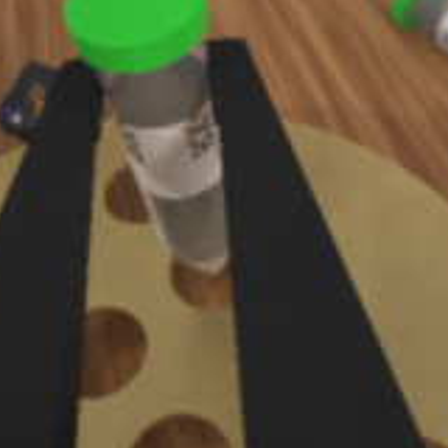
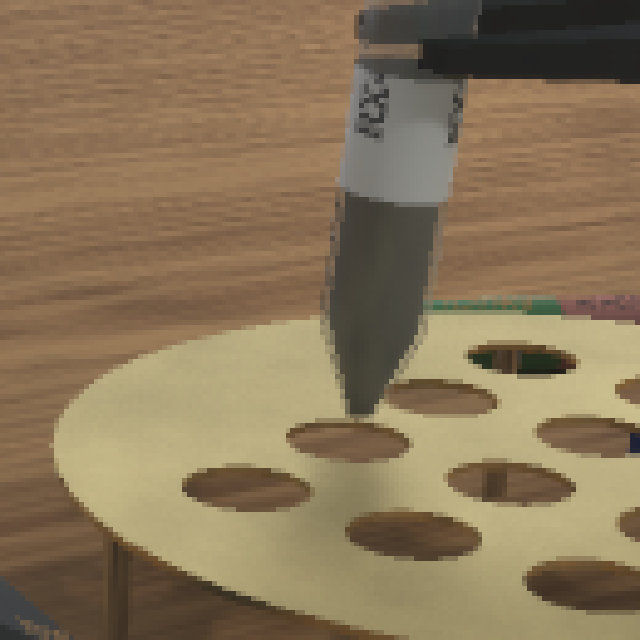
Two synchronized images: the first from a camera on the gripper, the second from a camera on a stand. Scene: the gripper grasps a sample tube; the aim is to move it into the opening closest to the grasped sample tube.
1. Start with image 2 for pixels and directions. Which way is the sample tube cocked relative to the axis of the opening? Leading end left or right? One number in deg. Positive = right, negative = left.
-4

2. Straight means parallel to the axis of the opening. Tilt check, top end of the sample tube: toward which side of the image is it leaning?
Right

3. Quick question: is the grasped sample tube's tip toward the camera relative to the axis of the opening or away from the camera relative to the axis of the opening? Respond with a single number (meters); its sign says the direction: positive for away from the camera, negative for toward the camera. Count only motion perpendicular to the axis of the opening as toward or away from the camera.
+0.0010

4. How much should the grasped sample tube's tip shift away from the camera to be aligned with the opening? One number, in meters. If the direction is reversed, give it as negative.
-0.0010

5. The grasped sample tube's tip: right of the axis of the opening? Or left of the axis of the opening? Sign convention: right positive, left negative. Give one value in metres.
+0.0016
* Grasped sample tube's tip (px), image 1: (212, 265)
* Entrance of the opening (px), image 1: (214, 268)
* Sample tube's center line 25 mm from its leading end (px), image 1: (195, 208)
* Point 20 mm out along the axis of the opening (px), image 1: (203, 220)
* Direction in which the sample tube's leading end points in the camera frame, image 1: [0.14, 0.70, 0.70]
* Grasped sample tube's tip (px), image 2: (358, 417)
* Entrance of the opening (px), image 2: (348, 440)
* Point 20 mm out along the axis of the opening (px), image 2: (355, 337)
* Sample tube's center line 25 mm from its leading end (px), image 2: (378, 288)
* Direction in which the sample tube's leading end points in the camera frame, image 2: [-0.10, 0.91, 0.40]
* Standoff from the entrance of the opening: 0.0044 m
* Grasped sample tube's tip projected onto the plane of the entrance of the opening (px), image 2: (357, 439)
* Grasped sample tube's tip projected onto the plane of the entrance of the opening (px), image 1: (215, 275)
